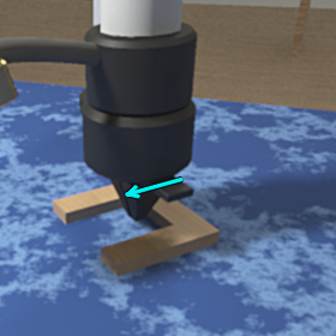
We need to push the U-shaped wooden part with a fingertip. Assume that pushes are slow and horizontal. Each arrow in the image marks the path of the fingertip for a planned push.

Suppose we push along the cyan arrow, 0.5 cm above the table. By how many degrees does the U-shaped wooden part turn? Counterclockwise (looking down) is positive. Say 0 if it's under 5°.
17
